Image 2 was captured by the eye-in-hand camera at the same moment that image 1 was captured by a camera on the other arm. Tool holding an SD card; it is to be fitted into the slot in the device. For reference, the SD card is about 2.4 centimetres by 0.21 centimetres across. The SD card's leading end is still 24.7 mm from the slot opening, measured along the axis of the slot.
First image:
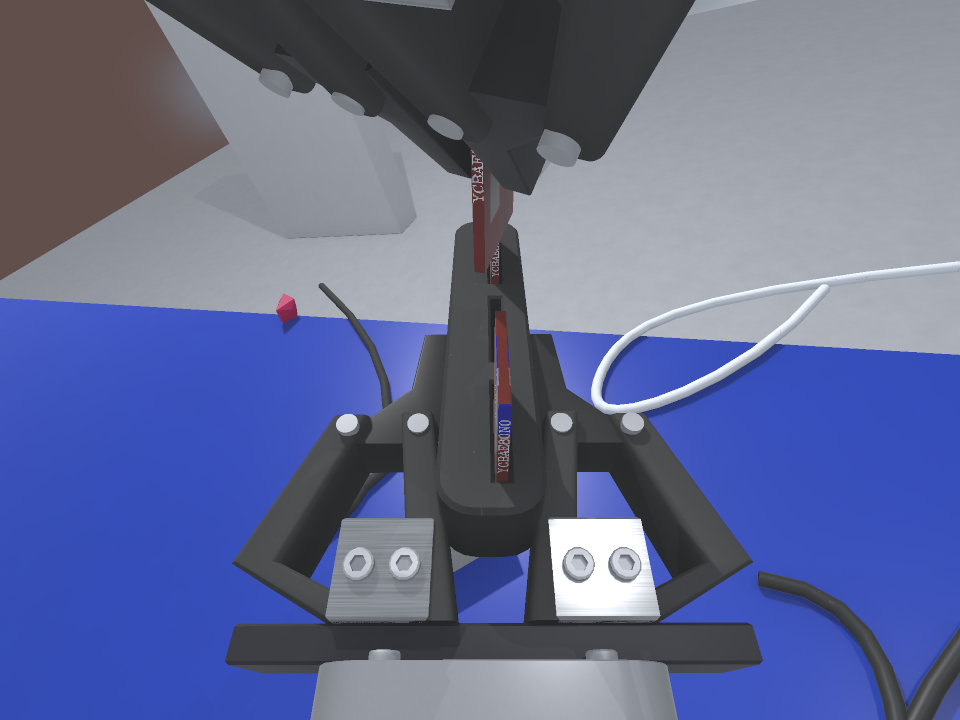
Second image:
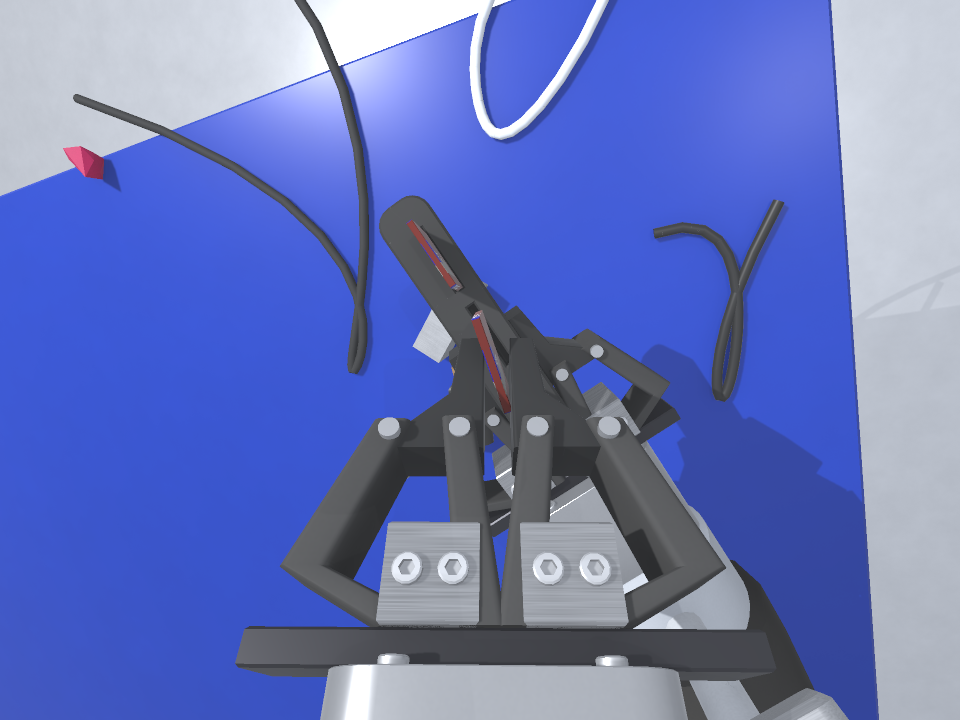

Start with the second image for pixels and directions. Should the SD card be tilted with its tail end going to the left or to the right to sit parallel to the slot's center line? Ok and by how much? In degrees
1 degree left

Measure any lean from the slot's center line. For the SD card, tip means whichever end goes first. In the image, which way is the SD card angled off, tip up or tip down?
Tip up

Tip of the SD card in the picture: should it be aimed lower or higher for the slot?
lower

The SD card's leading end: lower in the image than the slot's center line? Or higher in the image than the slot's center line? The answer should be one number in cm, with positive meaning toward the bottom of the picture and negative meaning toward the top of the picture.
+0.3

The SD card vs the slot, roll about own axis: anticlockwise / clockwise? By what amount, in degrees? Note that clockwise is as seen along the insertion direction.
15 degrees clockwise

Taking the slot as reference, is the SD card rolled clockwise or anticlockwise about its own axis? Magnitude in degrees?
15 degrees clockwise

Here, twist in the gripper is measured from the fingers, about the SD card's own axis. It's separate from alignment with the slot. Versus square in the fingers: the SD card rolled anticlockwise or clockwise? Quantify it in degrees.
19 degrees anticlockwise

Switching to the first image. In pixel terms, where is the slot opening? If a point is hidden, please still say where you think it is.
(496, 326)

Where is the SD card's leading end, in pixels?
(495, 240)

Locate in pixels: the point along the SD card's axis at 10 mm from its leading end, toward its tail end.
(495, 194)

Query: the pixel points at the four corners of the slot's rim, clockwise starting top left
(490, 296), (501, 296), (504, 360), (491, 360)

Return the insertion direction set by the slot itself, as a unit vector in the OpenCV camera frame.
[0.01, 0.74, 0.67]

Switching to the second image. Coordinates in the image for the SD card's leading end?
(492, 348)

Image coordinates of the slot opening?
(490, 334)

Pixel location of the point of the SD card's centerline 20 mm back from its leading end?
(492, 358)

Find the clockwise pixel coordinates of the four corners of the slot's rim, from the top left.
(467, 308), (473, 303), (513, 361), (506, 366)

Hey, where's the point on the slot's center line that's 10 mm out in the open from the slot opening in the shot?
(489, 336)

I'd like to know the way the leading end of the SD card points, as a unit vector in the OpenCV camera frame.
[0.02, -0.15, 0.99]

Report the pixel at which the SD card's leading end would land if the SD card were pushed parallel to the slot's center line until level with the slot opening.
(493, 342)

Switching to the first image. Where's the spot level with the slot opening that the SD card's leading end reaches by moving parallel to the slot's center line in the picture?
(494, 333)
